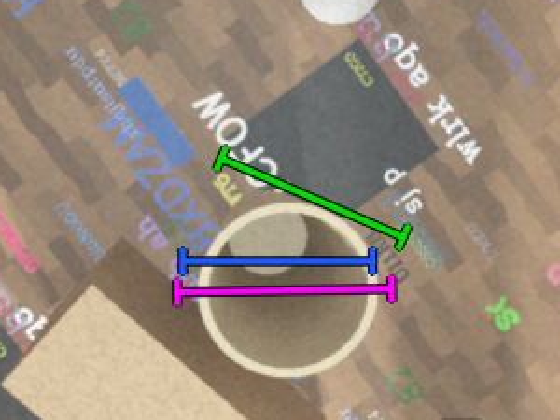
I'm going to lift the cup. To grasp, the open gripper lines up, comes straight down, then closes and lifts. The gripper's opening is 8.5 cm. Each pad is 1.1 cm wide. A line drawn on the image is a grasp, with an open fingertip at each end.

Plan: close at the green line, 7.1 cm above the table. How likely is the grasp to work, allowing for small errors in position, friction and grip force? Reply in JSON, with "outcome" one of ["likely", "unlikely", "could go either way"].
{"outcome": "unlikely"}
